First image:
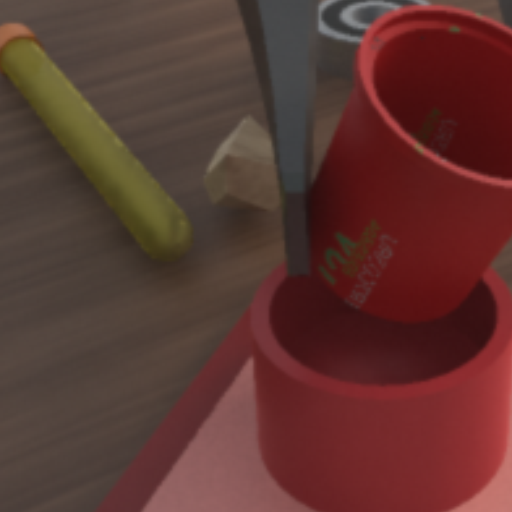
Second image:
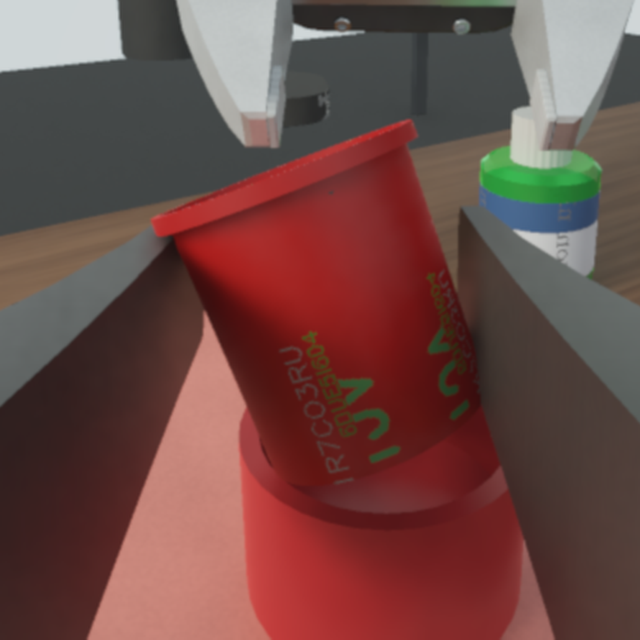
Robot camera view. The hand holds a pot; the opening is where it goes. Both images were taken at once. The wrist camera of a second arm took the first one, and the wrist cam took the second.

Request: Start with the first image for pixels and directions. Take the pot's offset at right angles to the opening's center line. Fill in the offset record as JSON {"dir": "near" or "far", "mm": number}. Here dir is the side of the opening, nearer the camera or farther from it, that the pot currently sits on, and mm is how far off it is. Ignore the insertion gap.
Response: {"dir": "far", "mm": 8}

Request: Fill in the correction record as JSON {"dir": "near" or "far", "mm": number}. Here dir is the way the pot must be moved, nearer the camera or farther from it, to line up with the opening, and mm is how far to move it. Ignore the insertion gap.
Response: {"dir": "near", "mm": 8}

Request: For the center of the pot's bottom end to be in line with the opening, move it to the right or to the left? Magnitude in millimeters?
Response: 1 mm left

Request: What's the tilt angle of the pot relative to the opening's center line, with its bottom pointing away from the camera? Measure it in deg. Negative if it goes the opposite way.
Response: 14
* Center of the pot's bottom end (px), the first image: [388, 244]
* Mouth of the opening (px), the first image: [383, 308]
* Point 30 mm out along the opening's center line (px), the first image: [383, 122]
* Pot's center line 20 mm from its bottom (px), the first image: [441, 152]
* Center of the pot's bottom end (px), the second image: [379, 420]
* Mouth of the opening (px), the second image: [383, 422]
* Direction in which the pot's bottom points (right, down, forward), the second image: [0.36, 0.93, 0.04]
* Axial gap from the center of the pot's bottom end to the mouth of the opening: 6 mm
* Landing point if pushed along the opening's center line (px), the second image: [379, 461]
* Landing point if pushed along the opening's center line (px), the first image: [387, 276]
